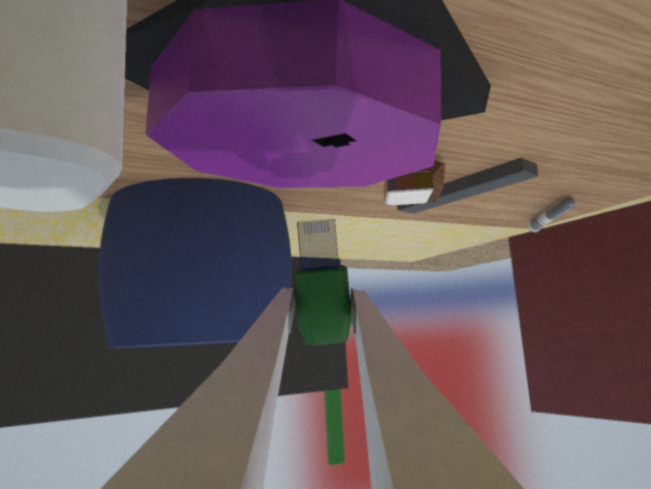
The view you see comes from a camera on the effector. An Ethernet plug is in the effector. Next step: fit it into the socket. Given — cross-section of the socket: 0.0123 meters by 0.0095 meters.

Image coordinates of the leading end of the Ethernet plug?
(315, 220)
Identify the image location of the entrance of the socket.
(334, 140)
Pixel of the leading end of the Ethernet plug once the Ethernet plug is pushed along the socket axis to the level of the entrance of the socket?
(318, 146)
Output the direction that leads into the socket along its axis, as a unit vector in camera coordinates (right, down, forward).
[0.03, -0.99, 0.15]
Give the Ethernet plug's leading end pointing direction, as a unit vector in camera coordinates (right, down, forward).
[-0.09, -0.99, -0.05]
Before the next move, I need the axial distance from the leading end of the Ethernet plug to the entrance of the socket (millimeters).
23.8 mm
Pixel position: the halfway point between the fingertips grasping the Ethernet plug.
(323, 297)
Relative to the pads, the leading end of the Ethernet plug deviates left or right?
left
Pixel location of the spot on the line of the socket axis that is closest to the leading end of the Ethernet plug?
(331, 216)
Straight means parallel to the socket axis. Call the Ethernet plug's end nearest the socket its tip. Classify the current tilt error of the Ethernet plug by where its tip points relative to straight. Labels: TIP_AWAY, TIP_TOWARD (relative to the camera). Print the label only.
TIP_TOWARD
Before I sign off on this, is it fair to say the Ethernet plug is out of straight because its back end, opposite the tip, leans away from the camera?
Yes
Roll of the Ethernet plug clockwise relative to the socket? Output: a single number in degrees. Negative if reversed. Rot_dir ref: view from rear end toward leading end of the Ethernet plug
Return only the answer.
32
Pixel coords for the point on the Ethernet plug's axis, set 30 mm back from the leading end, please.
(324, 315)
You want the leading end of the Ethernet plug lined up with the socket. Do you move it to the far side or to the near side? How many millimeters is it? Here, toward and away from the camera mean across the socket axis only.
near side, 5.9 mm
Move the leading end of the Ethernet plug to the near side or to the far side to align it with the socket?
near side
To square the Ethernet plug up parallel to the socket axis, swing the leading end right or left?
right
